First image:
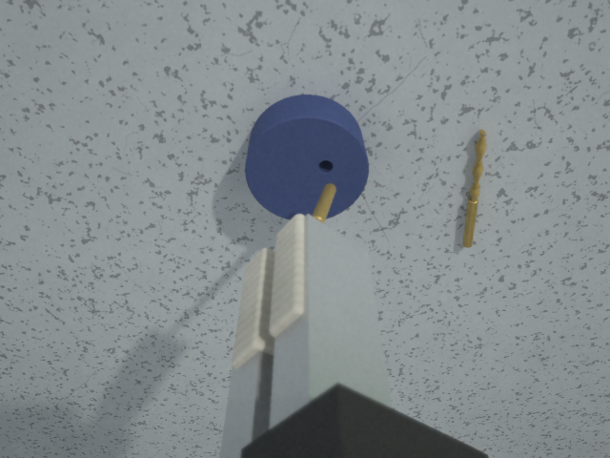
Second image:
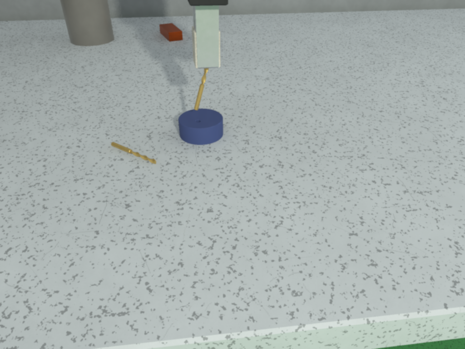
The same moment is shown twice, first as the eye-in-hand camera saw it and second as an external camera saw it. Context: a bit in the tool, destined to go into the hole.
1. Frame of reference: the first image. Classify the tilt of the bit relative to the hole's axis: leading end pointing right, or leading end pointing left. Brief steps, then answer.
Leading end at (330, 188)
10 mm back along its center line: (324, 202)
If it were straight, that would be at (332, 208)
The difference has a component of 6.8 px left
At about 3.49 px/mm, that's 6.8 / 3.49 = 1.9 mm
Its back end leans asin(1.9 / 10) = 11° that way, so its leading end points right
=> Right
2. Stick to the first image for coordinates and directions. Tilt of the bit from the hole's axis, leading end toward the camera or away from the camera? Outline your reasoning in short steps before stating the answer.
Leading end at (330, 188)
10 mm back along its center line: (324, 202)
If it were straight, that would be at (332, 208)
The difference has a component of 5.8 px toward the camera
At about 2.82 px/mm, that's 5.8 / 2.82 = 2.1 mm
Its back end leans asin(2.1 / 10) = 12° that way, so its leading end points away from the camera
=> Away
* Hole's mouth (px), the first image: (325, 167)
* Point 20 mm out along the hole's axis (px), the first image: (329, 203)
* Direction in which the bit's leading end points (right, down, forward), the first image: [0.20, -0.46, 0.86]
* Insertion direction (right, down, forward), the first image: [-0.02, -0.63, 0.78]
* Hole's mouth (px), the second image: (198, 121)
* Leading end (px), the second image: (196, 109)
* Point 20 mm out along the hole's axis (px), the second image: (196, 100)
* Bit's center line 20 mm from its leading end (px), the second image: (201, 88)
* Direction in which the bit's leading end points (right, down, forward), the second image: [-0.28, 0.81, 0.52]
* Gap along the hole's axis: 11.3 mm
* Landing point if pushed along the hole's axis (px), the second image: (196, 121)
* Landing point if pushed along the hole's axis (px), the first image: (328, 169)
